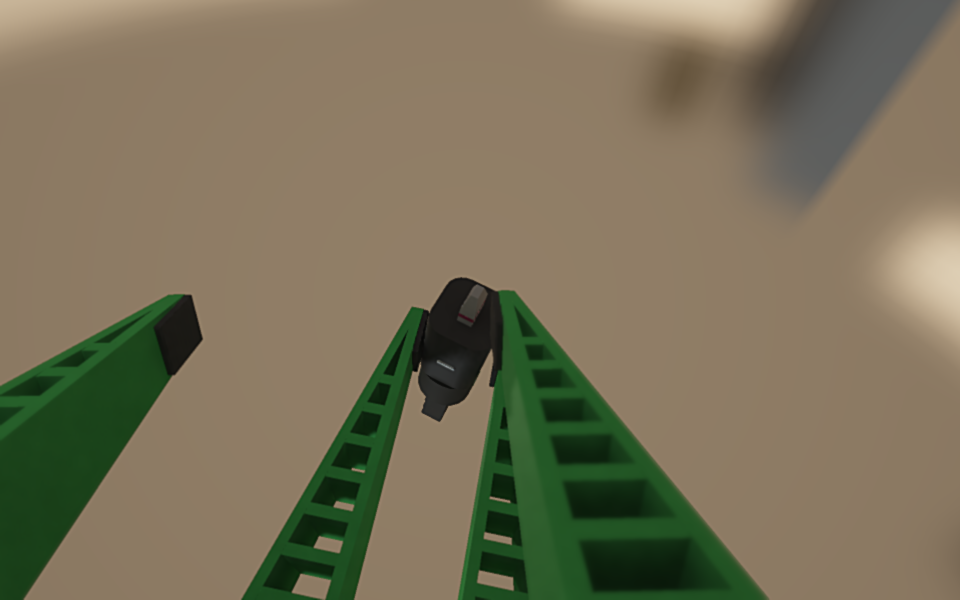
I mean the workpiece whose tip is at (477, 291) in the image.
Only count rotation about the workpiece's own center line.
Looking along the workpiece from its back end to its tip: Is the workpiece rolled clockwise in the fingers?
no
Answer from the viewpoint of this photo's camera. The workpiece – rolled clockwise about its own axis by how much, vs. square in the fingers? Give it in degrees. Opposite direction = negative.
14.3
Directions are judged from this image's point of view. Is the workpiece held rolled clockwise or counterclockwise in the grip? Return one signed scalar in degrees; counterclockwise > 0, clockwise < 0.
-14.3
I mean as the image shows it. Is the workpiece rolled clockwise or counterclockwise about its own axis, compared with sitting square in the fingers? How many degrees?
14.3° clockwise
